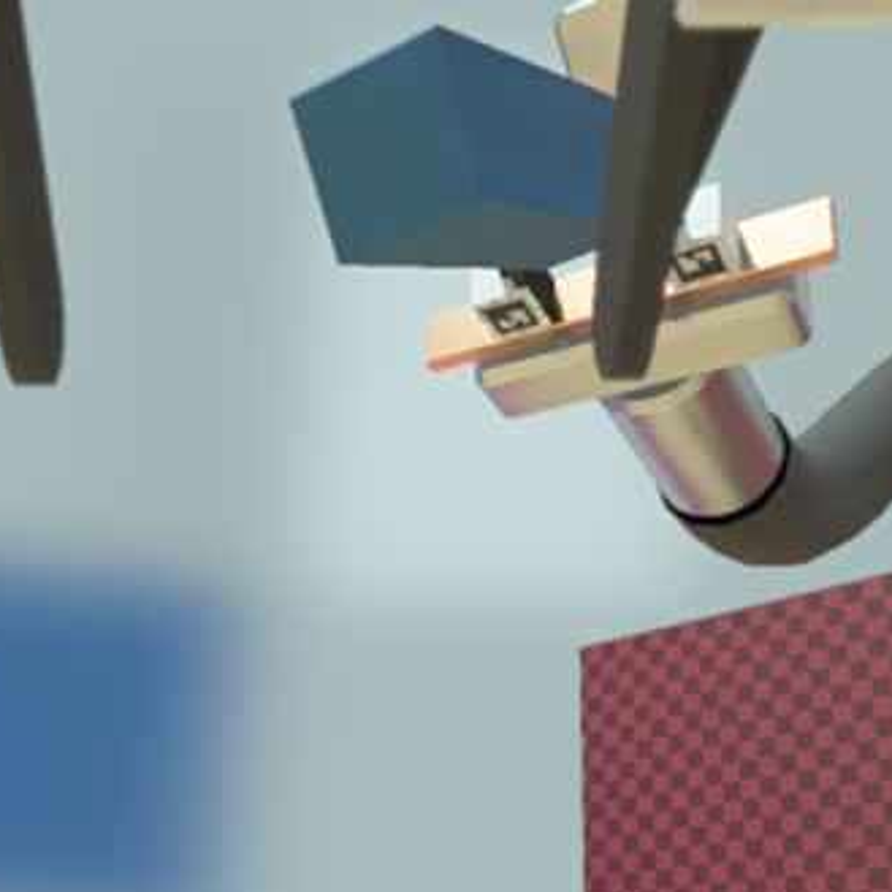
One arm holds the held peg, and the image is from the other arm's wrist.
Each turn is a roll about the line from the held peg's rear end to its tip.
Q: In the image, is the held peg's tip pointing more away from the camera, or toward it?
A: Toward

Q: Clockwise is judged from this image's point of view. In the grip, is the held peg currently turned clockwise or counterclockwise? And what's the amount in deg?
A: Counterclockwise, 3.9°
